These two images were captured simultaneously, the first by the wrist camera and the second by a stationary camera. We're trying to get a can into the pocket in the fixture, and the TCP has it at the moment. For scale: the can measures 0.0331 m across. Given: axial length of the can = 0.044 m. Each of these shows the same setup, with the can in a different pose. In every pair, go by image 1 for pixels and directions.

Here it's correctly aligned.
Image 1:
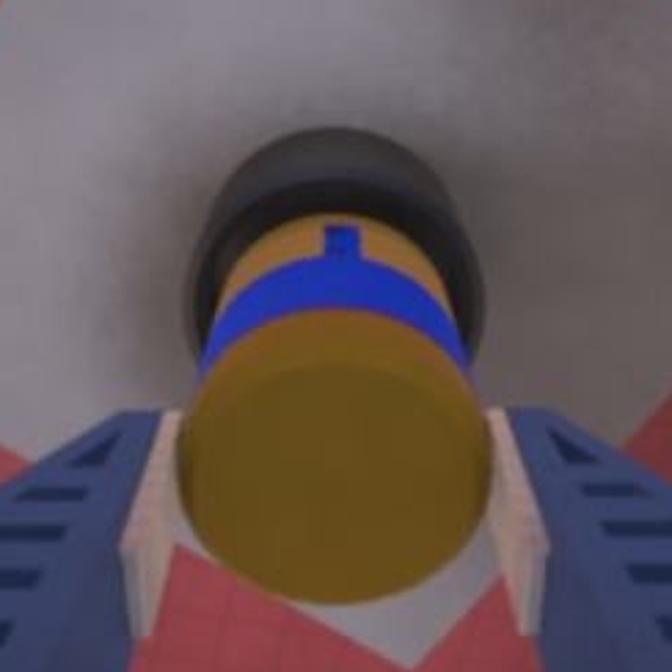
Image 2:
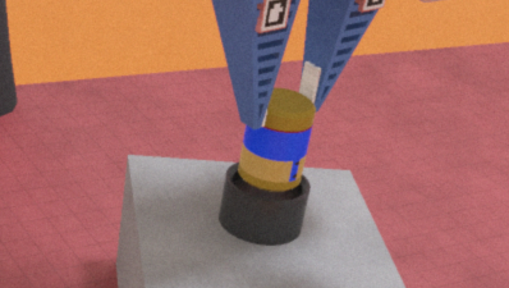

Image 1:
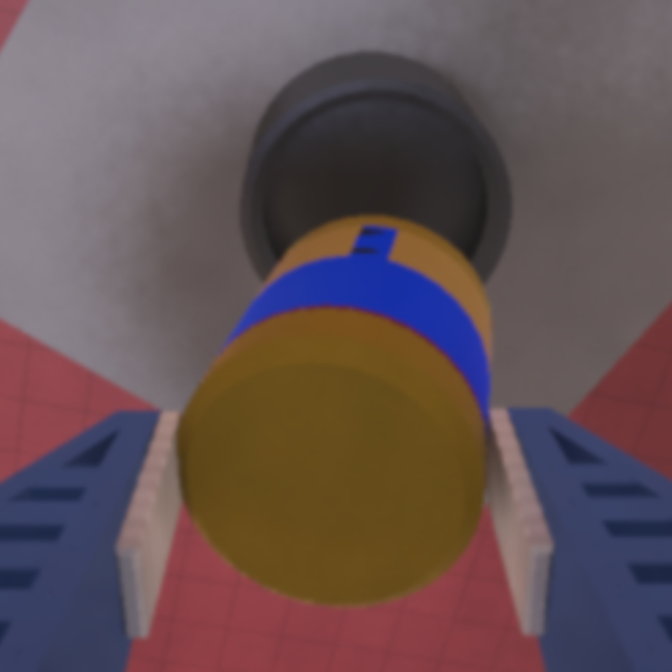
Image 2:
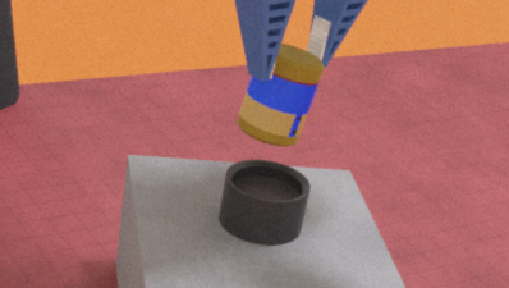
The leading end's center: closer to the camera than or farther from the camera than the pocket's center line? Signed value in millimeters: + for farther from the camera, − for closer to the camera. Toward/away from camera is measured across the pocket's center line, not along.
8

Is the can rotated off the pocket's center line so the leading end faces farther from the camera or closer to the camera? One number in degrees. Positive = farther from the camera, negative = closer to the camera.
3.3

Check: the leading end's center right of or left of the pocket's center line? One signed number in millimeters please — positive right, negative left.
-3

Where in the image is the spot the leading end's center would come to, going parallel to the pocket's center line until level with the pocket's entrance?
(368, 263)

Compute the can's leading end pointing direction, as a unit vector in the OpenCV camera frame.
[0.16, -0.37, 0.92]

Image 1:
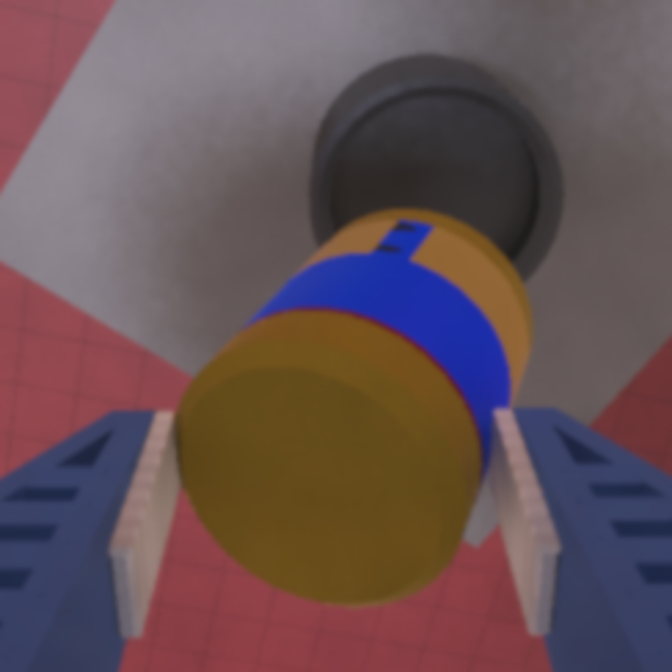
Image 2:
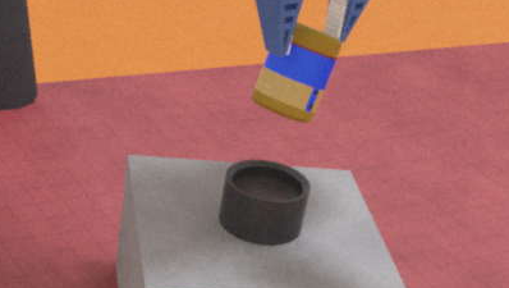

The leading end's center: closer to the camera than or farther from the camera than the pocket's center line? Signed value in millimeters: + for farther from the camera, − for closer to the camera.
4

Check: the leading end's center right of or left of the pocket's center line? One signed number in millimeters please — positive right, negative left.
-7

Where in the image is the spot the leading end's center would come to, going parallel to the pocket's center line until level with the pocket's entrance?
(402, 235)

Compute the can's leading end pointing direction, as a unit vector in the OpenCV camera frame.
[0.34, -0.39, 0.86]

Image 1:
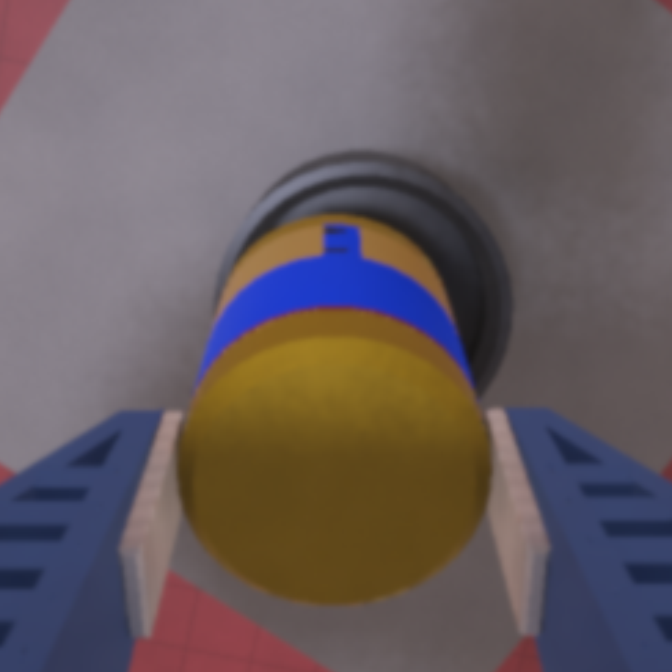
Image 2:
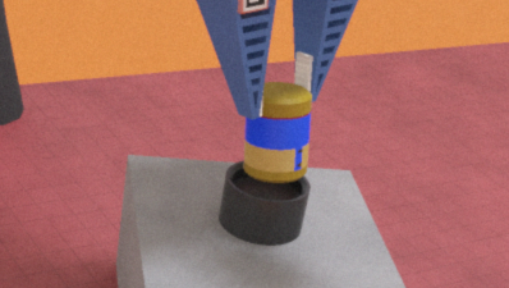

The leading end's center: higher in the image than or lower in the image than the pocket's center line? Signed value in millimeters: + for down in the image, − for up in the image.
0

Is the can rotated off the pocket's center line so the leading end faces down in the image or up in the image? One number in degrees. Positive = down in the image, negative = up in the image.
-9.6

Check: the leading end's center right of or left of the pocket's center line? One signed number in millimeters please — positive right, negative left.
-4

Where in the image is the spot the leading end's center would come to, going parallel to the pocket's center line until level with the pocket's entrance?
(334, 313)

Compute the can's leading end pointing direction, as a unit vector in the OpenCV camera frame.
[-0.01, -0.37, 0.93]

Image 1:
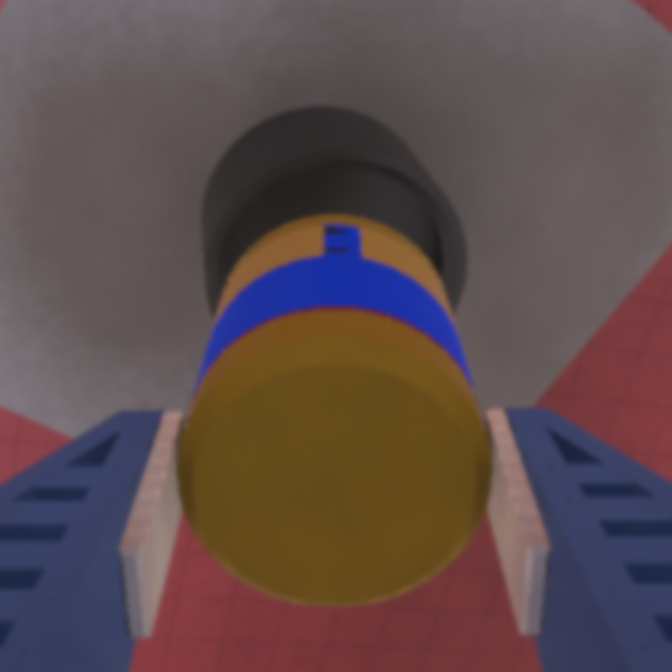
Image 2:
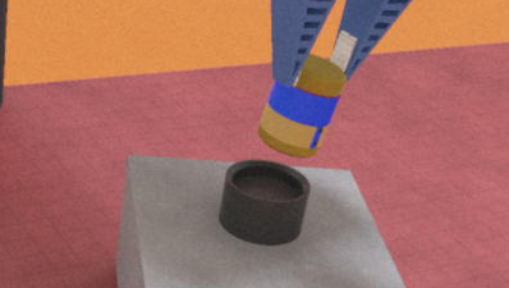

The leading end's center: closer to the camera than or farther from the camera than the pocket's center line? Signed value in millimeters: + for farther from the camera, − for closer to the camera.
-5

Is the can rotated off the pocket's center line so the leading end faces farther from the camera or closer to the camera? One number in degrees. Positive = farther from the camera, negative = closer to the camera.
6.6

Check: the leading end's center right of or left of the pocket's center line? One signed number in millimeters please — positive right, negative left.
-3

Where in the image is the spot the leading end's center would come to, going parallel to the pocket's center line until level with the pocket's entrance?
(313, 258)

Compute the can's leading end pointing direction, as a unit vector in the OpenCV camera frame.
[-0.01, -0.37, 0.93]
